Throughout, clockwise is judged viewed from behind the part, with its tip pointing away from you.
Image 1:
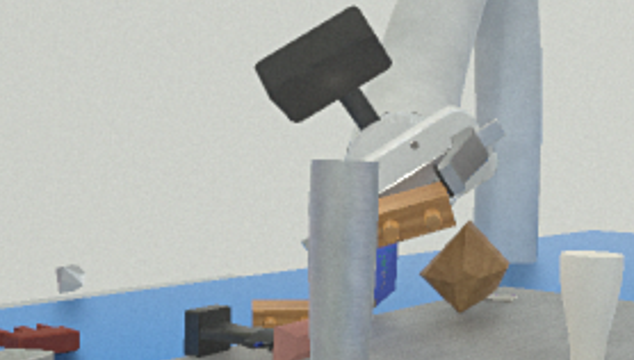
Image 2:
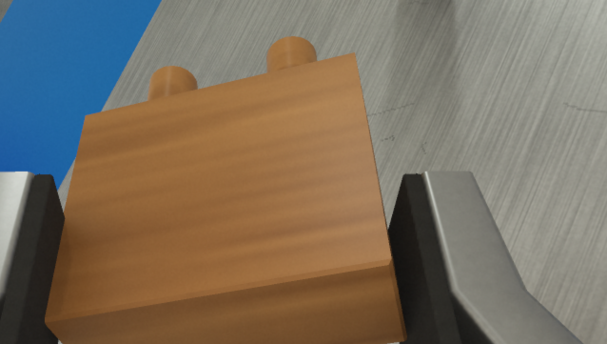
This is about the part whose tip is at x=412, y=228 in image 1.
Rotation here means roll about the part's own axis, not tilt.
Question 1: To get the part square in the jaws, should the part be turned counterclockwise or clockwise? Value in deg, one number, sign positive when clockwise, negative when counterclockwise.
17
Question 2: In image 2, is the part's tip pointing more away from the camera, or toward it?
away
